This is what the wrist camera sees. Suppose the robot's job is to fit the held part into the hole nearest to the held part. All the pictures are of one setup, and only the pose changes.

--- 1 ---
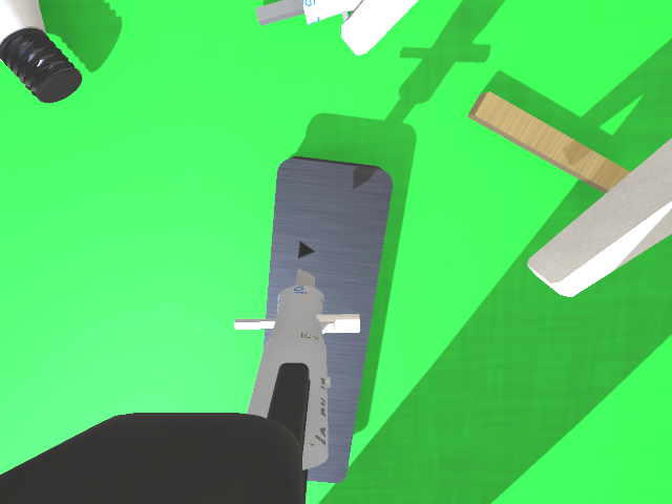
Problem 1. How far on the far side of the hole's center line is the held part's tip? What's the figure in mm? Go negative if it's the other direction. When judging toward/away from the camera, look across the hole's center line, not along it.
-1

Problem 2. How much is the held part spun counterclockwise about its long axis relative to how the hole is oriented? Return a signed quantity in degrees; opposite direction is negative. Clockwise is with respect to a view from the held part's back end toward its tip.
+7

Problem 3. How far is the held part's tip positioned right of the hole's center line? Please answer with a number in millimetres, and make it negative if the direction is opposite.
+2

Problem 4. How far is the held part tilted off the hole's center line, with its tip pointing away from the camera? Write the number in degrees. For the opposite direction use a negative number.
-1
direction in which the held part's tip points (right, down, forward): [-0.03, -0.30, 0.95]

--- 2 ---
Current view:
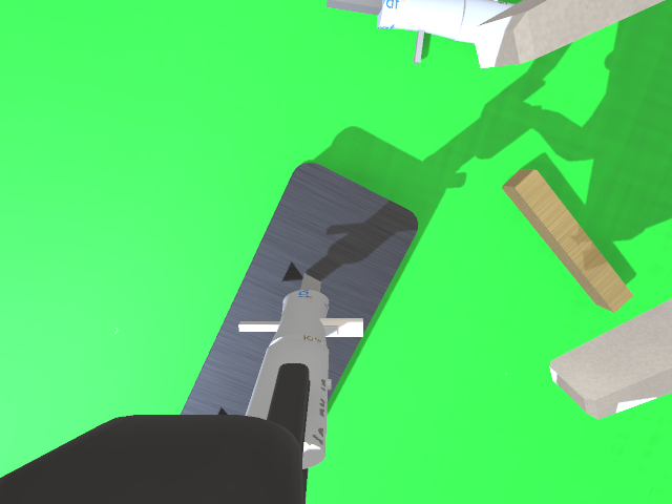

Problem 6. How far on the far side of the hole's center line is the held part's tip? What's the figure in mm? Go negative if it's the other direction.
+3

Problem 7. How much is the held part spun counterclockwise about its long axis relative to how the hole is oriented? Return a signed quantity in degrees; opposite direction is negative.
+27

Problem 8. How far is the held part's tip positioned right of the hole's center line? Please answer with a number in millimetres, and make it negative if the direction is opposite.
+5

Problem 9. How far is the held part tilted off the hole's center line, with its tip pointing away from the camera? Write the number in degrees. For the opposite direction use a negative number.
-3
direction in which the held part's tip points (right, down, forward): [0.00, -0.28, 0.96]

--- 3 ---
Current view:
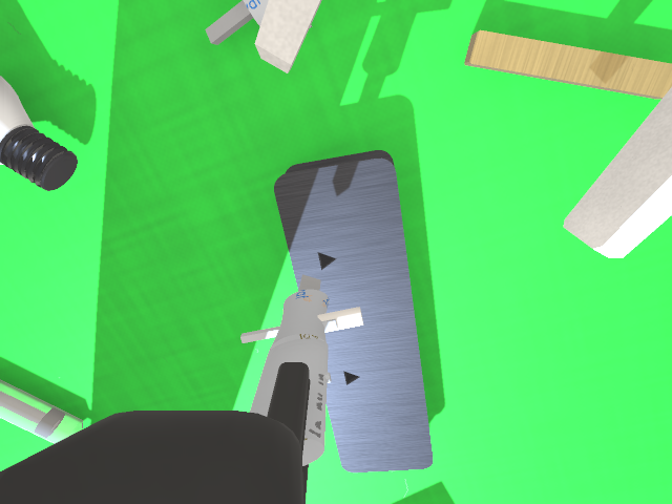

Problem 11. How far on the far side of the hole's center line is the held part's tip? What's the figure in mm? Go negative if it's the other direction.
-2

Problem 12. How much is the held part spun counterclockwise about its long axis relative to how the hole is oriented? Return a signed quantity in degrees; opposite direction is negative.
+2

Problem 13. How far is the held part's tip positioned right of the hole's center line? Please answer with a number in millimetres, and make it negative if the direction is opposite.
-3

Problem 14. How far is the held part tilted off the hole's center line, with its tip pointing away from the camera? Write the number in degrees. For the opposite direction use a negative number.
+8
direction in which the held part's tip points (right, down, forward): [0.00, -0.28, 0.96]

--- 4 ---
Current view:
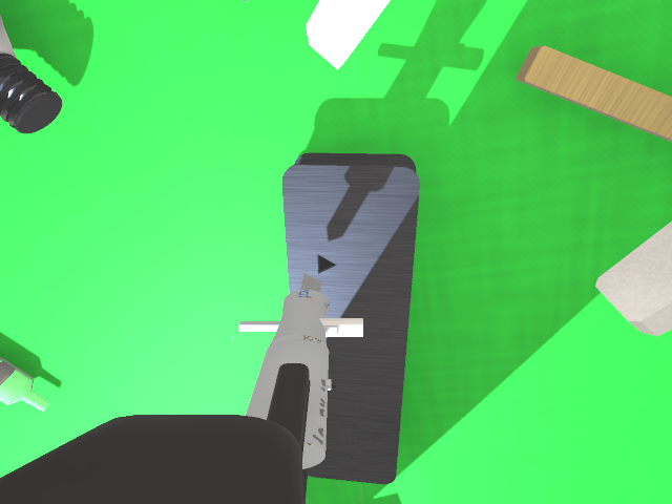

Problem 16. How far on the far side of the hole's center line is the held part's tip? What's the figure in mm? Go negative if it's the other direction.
+1

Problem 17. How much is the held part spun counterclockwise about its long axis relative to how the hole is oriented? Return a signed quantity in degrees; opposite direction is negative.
0

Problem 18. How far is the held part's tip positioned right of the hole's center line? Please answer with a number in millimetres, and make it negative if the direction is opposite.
-3

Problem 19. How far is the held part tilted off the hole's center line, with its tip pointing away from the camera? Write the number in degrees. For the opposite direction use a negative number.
+11
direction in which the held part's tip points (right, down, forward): [0.00, -0.28, 0.96]

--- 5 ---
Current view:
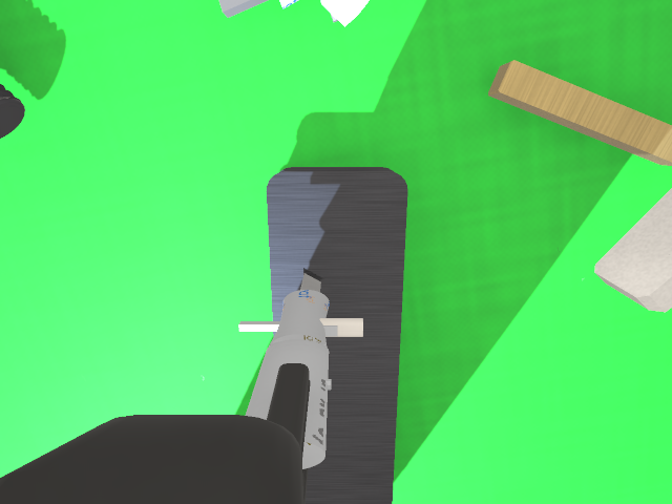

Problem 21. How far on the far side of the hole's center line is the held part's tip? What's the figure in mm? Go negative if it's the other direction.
0

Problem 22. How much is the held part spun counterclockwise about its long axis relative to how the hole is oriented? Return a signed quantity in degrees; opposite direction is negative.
0

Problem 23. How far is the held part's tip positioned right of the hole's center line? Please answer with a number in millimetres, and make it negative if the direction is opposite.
0

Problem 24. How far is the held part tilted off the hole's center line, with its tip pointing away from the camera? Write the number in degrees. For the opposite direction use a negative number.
0
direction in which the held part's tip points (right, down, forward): [0.00, -0.28, 0.96]

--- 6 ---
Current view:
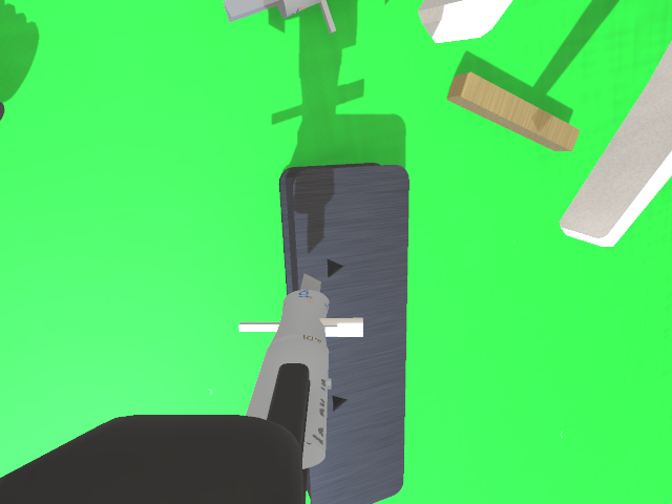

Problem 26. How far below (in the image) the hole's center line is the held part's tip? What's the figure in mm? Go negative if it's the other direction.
0

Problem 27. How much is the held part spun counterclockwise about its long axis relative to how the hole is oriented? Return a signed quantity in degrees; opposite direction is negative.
-1

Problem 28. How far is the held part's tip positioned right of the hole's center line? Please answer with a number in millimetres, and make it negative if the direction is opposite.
-12

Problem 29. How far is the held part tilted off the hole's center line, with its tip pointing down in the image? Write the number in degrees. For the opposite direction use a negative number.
-1
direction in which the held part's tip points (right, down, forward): [0.00, -0.28, 0.96]

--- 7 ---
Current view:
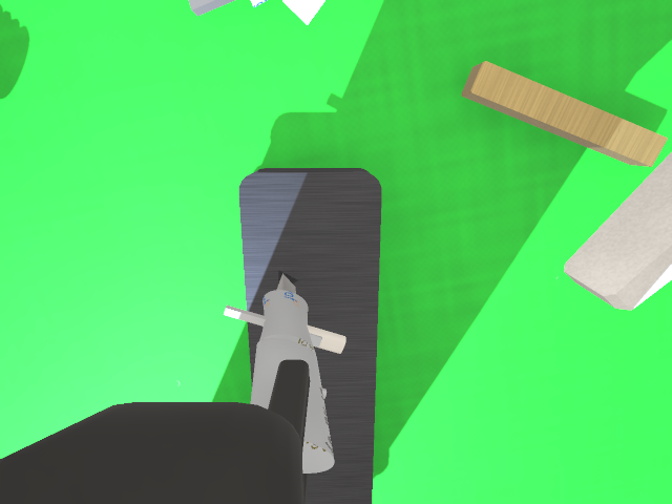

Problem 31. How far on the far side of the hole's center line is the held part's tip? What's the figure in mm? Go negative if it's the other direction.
0

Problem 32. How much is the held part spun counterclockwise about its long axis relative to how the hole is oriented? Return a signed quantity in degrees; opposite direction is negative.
-22

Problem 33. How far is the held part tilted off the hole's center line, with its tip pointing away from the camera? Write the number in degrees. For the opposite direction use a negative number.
+2
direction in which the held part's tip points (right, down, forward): [-0.13, -0.27, 0.95]

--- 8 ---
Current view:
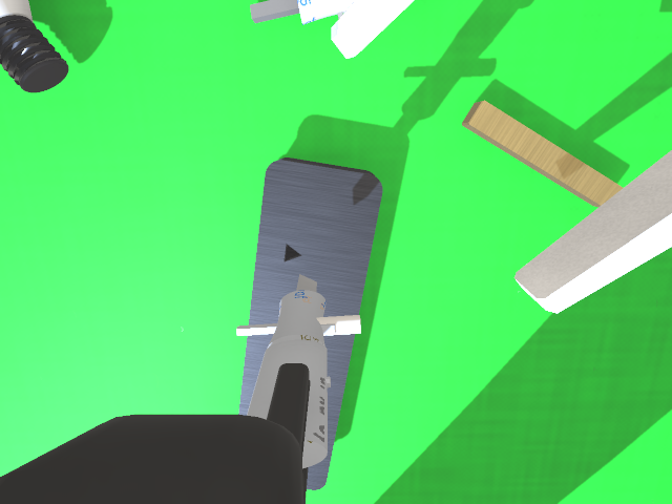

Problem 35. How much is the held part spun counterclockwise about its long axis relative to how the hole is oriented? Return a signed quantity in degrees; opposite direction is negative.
+13

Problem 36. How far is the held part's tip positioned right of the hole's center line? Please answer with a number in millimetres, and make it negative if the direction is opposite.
+8

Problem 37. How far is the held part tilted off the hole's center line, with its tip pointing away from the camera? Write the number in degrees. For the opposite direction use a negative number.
+1
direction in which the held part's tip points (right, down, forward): [-0.02, -0.27, 0.96]
